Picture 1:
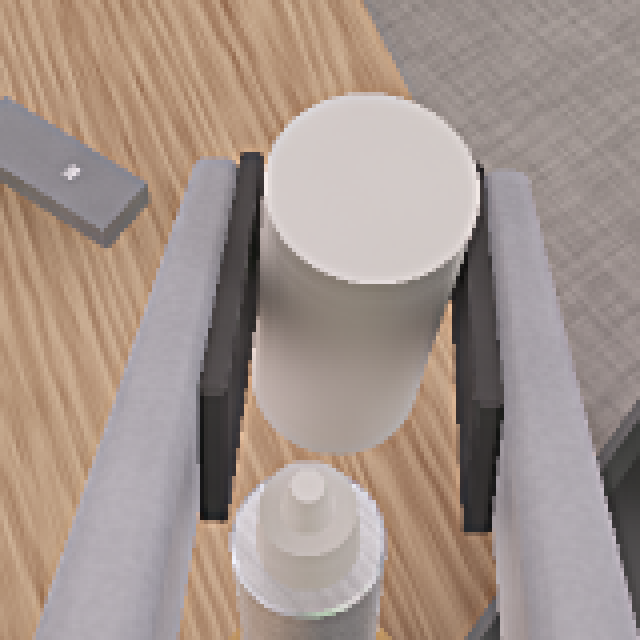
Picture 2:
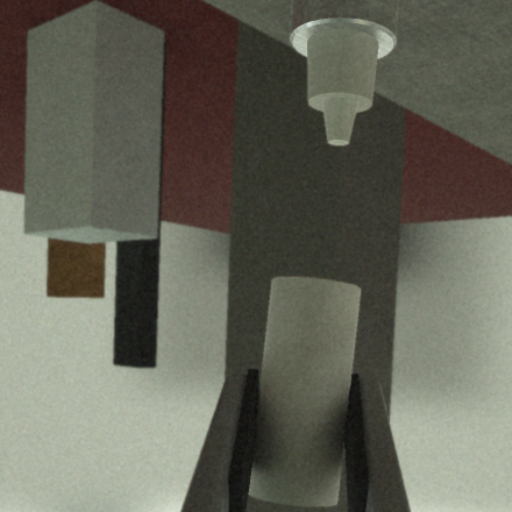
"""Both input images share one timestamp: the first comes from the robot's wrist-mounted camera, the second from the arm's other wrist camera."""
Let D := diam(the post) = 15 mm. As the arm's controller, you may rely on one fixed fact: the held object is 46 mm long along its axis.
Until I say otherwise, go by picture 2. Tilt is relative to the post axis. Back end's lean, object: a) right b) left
b

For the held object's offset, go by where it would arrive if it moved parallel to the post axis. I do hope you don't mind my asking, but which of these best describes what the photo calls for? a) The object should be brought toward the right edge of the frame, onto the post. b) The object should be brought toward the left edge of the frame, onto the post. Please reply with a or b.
a

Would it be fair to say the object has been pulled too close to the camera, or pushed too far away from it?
pushed

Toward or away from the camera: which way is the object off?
Away from the camera

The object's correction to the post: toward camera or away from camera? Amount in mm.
Toward camera, 1.7 mm.

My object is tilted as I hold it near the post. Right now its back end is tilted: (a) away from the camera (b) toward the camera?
b
